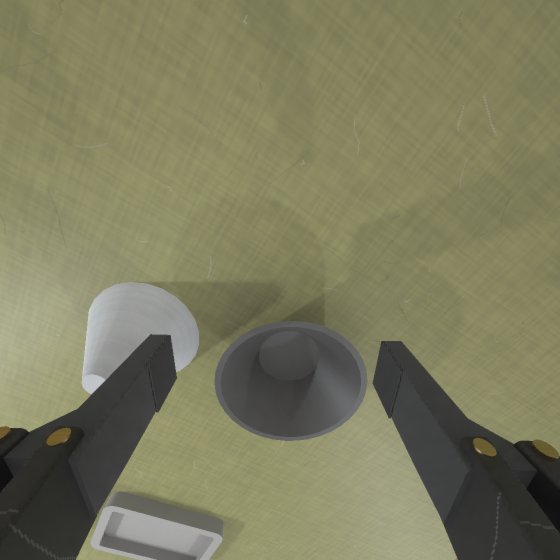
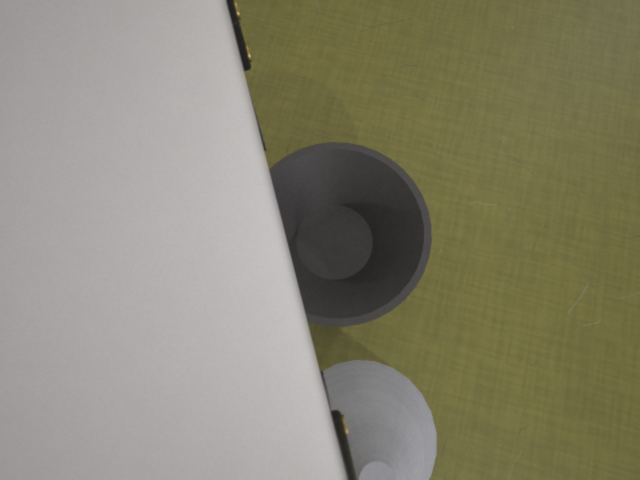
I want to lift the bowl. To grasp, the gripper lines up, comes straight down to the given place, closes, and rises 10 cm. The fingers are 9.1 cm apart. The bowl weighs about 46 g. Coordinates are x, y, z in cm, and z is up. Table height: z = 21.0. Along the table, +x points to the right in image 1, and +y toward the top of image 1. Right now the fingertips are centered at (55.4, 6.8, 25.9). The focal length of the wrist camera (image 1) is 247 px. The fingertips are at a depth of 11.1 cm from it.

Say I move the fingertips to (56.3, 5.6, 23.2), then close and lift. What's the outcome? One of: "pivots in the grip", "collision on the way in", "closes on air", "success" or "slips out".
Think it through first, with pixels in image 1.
Open fingertips: (211, 344) and (371, 349)
Their height above the table: 2.2 cm
Way in: clear.
The fingers overlap it by 0.9 cm from their tips.
Width at the pads: 8.2 cm
Once gripped, the pads press on it about 10° from head-on.
Weight: about 46 g
Center of mass: (289, 366), 2.2 cm horizontally from the middle of where it's gripped
The pads can hold that.
Answer: success

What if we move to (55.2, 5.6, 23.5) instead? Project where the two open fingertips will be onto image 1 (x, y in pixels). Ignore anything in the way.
(191, 346) and (353, 351)

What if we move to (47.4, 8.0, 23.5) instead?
(37, 308) and (210, 313)

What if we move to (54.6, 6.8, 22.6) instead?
(183, 319) and (341, 324)

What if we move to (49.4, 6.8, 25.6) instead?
(45, 352) and (243, 358)

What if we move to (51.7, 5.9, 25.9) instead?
(96, 372) and (293, 378)

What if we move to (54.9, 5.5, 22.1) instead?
(194, 334) and (342, 339)

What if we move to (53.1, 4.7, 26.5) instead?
(124, 404) and (323, 409)
